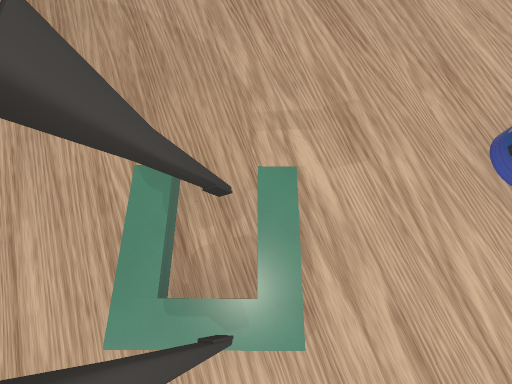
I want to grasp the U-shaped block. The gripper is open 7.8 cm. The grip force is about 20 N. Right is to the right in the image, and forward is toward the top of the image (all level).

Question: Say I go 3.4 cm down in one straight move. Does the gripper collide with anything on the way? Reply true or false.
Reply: true
